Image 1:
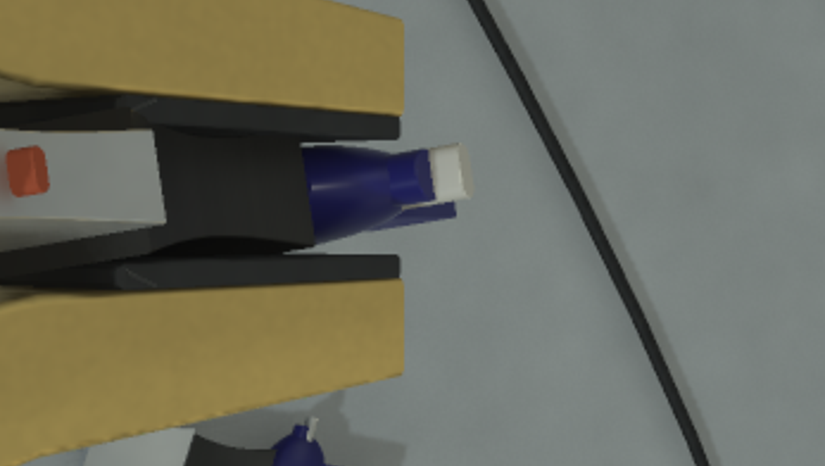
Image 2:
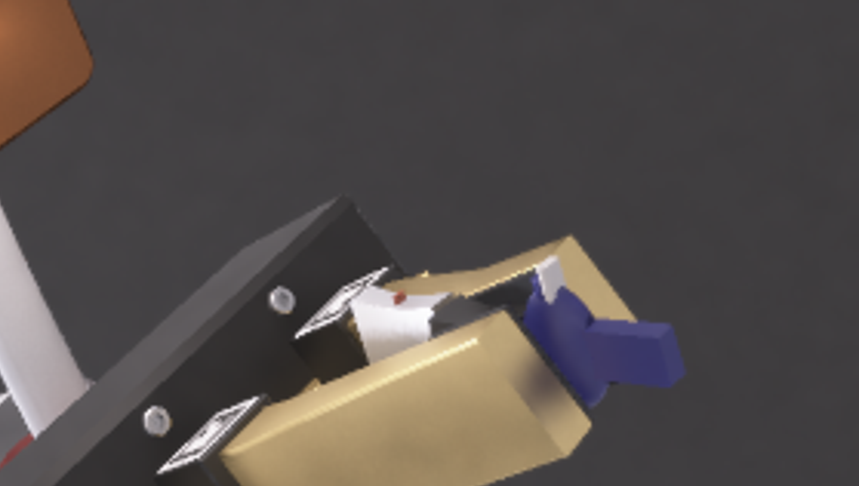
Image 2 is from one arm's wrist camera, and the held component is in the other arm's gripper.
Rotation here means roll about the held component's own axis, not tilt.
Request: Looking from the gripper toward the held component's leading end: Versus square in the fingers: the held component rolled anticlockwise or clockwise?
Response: anticlockwise
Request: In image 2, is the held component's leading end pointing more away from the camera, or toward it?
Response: toward
